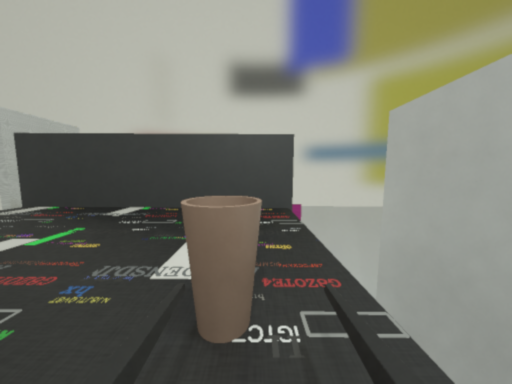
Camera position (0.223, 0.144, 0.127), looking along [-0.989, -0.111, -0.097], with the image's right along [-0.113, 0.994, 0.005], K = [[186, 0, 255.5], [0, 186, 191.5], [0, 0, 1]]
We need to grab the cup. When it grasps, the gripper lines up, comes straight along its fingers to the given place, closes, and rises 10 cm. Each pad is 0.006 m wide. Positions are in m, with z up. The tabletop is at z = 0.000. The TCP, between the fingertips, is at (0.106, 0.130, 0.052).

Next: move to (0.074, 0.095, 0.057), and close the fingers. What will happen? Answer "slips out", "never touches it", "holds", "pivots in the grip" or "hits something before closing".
holds

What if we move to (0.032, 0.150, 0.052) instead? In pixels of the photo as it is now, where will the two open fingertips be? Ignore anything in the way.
(237, 246) and (326, 246)

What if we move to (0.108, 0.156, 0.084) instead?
(220, 243) and (369, 243)

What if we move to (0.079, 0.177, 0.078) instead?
(259, 238) and (380, 238)

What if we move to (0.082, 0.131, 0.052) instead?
(200, 269) and (317, 269)
